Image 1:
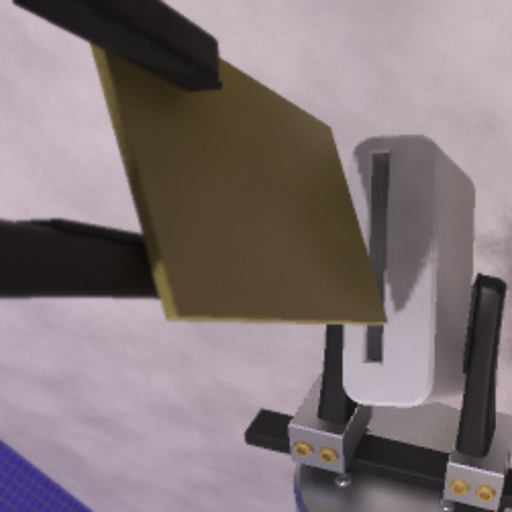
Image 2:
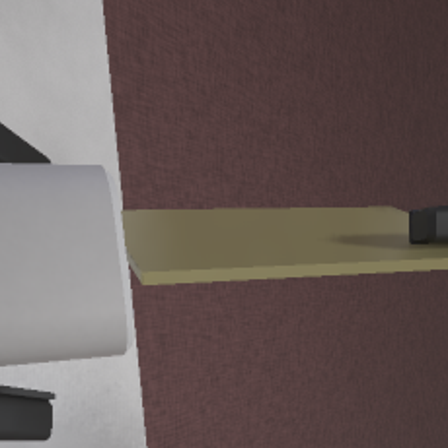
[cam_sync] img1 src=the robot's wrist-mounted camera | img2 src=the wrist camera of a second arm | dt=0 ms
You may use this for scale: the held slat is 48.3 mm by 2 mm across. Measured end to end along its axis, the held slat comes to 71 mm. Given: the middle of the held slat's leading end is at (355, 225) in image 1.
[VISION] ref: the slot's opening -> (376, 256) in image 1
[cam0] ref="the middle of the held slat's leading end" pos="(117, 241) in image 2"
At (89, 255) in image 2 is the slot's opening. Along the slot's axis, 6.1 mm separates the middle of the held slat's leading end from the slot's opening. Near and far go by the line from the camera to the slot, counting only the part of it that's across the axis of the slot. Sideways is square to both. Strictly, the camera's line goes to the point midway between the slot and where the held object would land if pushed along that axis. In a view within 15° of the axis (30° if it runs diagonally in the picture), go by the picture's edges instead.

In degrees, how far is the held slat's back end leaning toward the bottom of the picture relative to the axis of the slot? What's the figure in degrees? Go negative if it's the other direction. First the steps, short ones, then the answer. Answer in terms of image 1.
Leading end at (355, 225)
50 mm back along its center line: (221, 178)
If it were straight, that would be at (221, 165)
The difference has a component of 12.3 px toward the bottom of the picture
At about 6.21 px/mm, that's 12.3 / 6.21 = 2.0 mm
Its back end leans asin(2.0 / 50) = 2° that way, so its leading end points toward the top of the picture
Final answer: +2
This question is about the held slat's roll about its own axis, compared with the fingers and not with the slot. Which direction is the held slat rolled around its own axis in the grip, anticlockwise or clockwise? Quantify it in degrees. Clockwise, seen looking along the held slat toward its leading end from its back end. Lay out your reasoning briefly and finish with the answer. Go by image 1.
Across its leading end, its midline runs from (327, 129) to (384, 323)
Square in the fingers, that would run from (355, 122) to (356, 328)
So it's rolled about 17° anticlockwise
Final answer: 17 degrees anticlockwise
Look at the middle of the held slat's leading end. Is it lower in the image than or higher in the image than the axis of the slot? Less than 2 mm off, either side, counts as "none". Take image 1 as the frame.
Higher
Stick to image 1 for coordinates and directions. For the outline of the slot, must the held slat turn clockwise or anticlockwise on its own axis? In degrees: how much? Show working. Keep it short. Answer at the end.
Across its leading end, its midline runs from (327, 129) to (384, 323)
Matched to the slot, that would run from (357, 122) to (354, 328)
So it's rolled about 18° anticlockwise
Final answer: 18 degrees clockwise
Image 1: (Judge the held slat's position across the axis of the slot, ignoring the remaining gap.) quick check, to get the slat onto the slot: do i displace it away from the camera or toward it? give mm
toward the camera, 4.8 mm
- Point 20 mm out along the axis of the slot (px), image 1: (338, 242)
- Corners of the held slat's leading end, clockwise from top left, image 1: (323, 130), (331, 127), (388, 322), (380, 325)
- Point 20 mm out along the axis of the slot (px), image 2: (202, 251)
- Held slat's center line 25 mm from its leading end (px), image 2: (248, 238)
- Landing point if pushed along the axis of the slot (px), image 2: (82, 242)
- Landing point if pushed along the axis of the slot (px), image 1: (366, 230)
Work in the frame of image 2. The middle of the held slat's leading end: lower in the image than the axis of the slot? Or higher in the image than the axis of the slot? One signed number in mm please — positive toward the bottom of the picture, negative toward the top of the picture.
-2.1
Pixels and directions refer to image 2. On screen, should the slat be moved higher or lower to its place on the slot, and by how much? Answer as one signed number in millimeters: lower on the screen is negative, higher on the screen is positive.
-2.1 mm
